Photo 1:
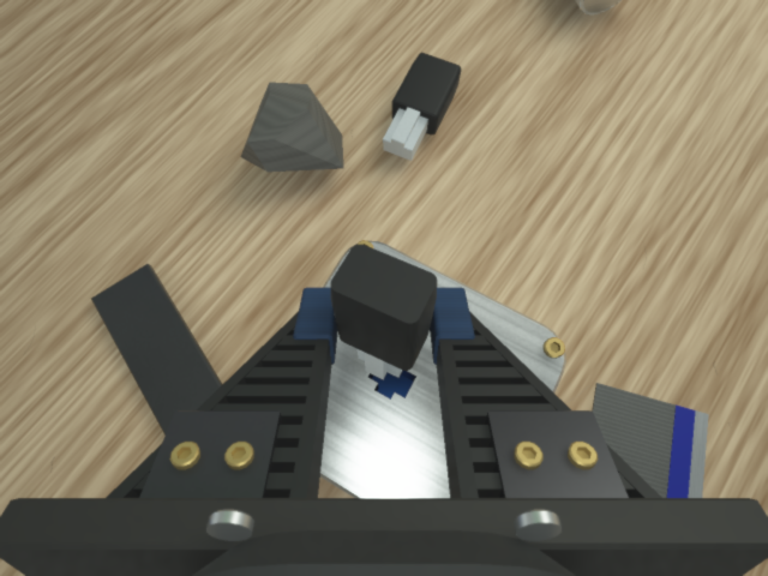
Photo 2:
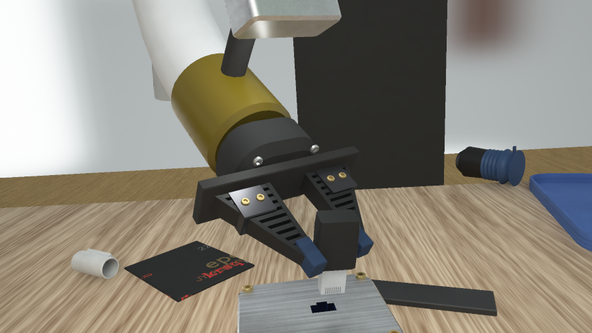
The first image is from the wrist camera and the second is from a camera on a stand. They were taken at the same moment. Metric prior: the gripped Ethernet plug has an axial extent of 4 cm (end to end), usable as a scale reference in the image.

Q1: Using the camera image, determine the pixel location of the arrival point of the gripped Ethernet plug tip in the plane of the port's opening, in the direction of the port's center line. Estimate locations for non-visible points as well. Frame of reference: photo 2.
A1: (331, 309)
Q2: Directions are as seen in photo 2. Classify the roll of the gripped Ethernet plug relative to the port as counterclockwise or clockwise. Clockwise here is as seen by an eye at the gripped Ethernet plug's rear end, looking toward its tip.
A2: counterclockwise
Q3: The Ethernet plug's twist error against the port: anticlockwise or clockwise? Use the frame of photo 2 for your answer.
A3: The twist error is anticlockwise.
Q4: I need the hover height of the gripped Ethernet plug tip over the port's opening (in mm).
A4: 10.6 mm
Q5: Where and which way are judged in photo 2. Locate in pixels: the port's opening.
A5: (323, 308)
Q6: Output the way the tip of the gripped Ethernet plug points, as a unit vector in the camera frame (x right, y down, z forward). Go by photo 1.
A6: [0.00, 0.48, 0.88]
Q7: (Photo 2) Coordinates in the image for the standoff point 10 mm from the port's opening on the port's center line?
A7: (322, 289)
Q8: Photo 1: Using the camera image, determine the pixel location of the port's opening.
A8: (392, 376)
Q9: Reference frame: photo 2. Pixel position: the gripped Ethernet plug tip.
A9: (330, 289)
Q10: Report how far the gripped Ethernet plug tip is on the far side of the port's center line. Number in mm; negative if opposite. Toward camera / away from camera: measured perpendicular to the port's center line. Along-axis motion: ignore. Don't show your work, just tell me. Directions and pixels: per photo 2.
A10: -1.7
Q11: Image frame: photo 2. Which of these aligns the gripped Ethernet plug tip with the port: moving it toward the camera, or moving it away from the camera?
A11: away
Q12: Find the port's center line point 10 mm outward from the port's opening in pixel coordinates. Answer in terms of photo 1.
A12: (392, 372)
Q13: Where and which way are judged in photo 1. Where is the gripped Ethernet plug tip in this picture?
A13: (383, 357)
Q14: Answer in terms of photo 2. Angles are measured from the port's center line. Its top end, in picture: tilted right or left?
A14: right
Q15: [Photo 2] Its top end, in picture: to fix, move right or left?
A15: left
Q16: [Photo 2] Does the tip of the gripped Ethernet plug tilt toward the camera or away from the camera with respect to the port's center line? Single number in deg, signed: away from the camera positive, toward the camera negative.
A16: 9
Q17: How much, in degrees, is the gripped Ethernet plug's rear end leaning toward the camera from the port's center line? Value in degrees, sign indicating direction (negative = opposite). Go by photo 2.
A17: 9
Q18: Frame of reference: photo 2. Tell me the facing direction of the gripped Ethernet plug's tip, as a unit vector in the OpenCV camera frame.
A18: [-0.05, 0.92, 0.39]
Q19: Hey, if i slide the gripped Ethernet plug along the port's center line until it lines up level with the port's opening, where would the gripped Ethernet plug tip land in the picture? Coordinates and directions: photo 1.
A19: (384, 363)
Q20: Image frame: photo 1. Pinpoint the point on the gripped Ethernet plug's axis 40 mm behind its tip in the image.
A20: (383, 281)
